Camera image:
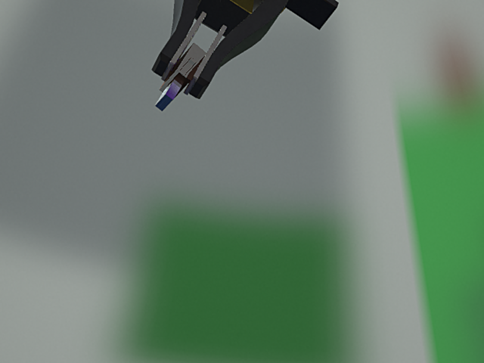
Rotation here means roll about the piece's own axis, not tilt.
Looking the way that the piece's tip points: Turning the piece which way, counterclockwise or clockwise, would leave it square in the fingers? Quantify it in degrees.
clockwise, 9°
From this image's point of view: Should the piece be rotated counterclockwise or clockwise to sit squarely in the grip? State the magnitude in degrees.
counterclockwise, 9°
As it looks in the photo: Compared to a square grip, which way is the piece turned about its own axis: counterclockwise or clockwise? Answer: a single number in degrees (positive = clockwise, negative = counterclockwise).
9
